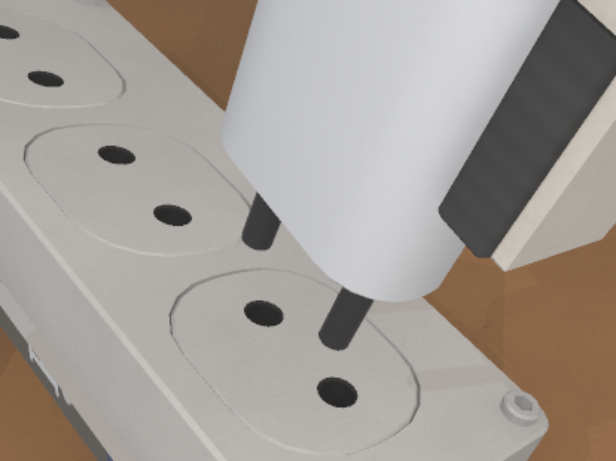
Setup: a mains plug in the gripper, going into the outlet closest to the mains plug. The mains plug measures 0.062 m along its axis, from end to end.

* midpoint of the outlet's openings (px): (299, 351)
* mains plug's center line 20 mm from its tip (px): (344, 178)
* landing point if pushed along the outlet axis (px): (272, 361)
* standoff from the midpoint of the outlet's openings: 14 mm
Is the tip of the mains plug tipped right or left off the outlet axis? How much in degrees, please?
5.8° left
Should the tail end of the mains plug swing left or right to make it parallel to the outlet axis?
left
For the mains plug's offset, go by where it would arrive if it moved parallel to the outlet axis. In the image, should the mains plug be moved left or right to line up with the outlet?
Right
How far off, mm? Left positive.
3 mm
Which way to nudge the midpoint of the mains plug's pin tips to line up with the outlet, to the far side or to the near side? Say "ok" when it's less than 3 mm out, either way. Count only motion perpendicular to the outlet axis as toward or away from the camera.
far side
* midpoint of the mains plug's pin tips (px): (293, 289)
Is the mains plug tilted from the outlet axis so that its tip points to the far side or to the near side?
far side
